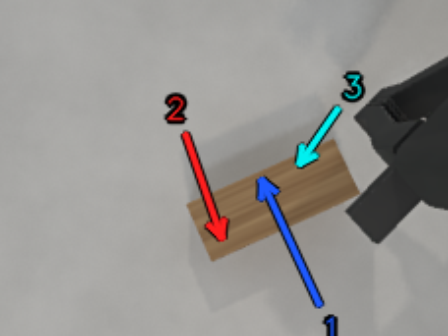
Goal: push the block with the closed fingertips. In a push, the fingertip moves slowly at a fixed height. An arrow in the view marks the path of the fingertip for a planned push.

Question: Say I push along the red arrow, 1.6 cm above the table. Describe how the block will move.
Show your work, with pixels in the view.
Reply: The push goes from (185, 134) to (221, 237).
In the view, it goes mostly down.
The center of mass is at (269, 203).
The push's line passes left of the center of mass.
Pushing down, left of the center of mass, turns it counterclockwise.
Answer: It slides, and turns counterclockwise by about 45° (seen from above).
